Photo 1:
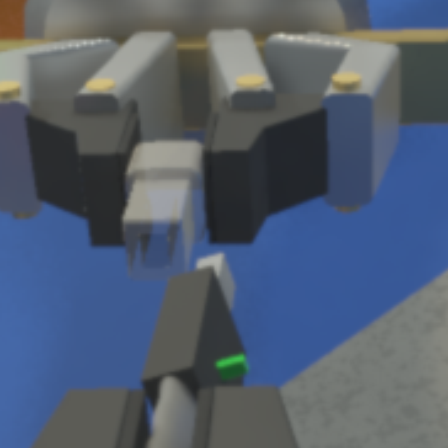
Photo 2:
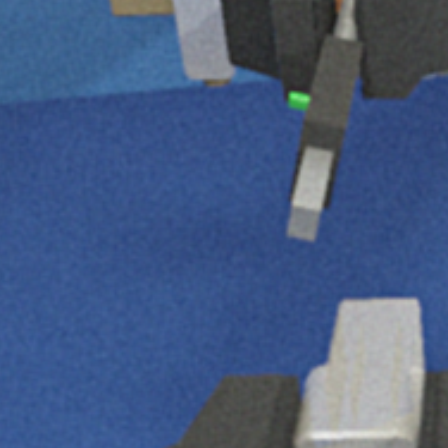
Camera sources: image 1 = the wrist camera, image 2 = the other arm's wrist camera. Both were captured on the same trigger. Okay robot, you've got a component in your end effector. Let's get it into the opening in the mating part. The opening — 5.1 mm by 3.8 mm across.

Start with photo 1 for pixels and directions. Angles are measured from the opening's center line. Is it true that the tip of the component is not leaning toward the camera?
Yes

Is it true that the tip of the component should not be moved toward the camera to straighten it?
No

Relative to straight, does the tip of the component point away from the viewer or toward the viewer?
away

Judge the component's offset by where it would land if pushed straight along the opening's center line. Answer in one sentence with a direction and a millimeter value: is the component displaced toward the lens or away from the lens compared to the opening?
It is displaced 7.3 mm toward the lens.

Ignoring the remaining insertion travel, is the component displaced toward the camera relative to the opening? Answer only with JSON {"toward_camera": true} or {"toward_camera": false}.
{"toward_camera": true}

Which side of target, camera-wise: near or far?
Near.

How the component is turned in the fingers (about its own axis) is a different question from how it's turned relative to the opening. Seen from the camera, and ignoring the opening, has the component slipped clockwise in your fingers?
No

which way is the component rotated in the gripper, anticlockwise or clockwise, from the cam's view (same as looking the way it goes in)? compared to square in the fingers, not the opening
anticlockwise

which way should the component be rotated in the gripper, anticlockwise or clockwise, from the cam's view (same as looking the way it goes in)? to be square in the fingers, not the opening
clockwise

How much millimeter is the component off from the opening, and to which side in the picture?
8.2 mm to the right

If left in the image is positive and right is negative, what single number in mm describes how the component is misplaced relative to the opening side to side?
-8.2 mm

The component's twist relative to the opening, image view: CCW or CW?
CCW
